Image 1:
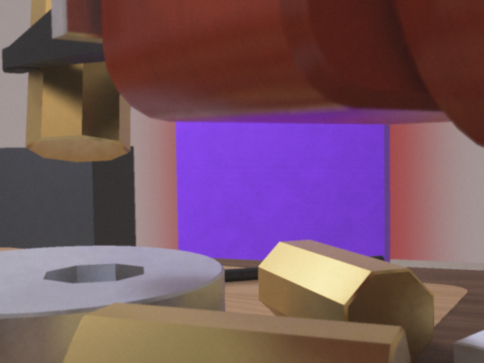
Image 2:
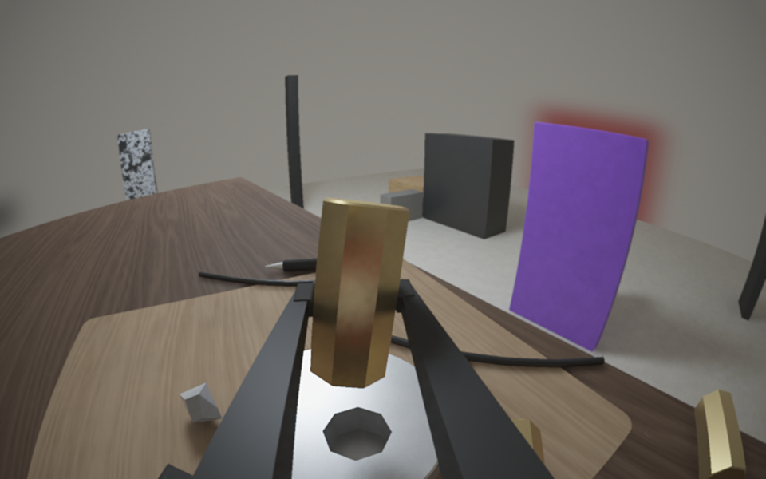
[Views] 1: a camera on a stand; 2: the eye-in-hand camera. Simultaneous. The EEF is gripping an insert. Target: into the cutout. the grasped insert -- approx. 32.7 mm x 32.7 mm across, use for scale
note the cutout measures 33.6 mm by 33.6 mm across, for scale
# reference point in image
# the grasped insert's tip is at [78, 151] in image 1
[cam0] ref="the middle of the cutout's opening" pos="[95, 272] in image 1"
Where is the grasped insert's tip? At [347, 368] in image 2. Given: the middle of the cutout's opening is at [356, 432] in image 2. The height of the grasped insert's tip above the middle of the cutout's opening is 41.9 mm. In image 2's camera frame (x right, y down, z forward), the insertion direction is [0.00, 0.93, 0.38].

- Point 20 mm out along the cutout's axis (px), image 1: [93, 214]
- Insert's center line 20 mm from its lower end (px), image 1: [80, 95]
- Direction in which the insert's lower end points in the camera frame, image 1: [0.03, 0.98, -0.20]
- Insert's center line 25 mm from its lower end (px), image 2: [352, 318]
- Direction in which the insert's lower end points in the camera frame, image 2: [-0.13, 0.98, 0.16]
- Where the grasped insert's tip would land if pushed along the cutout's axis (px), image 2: [352, 423]
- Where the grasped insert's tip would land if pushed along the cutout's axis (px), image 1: [82, 271]

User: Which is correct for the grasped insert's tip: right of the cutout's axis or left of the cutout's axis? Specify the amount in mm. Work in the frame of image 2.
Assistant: 1.8 mm left

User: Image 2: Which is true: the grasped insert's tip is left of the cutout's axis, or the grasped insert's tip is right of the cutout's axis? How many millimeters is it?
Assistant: 1.8 mm left

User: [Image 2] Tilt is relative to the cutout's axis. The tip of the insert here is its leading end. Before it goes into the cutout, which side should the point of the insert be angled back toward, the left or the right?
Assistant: It should be angled back toward the right.

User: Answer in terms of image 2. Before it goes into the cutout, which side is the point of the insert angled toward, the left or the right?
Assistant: It's angled toward the left.

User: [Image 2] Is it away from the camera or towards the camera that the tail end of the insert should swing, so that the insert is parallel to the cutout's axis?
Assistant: Towards

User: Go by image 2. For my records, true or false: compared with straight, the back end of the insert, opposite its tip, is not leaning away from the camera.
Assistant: False

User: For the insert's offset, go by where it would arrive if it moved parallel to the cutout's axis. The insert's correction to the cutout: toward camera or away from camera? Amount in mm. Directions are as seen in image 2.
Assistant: Toward camera, 6.1 mm.

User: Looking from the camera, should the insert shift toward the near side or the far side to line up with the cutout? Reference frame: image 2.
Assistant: Near side
